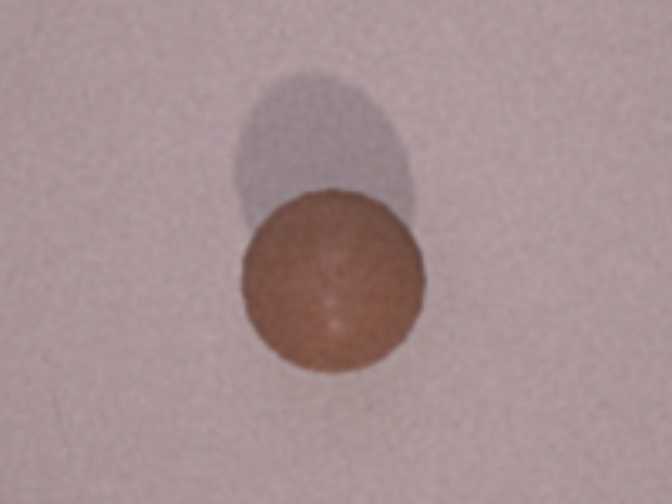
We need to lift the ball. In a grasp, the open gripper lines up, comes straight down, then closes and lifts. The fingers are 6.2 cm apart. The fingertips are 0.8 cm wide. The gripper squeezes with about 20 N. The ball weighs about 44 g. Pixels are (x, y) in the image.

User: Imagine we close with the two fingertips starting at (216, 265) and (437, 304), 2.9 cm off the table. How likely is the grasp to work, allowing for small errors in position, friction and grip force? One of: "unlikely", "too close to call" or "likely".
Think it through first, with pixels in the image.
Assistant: Way in: clear.
The fingers overlap it by 2.3 cm from their tips.
Width at the pads: 5.0 cm
Once gripped, the pads press on it about 10° from head-on.
Weight: about 44 g
Center of mass: (334, 281), 0.0 cm horizontally from the middle of where it's gripped
The pads can hold that.
Answer: likely
